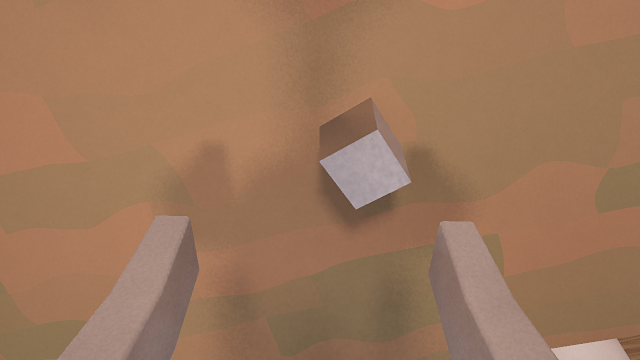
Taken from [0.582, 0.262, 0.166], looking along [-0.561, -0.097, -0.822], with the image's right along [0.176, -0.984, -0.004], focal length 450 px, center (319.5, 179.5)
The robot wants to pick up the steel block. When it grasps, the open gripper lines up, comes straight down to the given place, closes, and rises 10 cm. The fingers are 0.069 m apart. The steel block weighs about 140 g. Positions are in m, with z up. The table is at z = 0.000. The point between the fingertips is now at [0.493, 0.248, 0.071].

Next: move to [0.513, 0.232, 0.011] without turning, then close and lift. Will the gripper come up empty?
Yes

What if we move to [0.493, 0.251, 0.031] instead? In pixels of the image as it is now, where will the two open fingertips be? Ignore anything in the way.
[212, 168] and [403, 172]
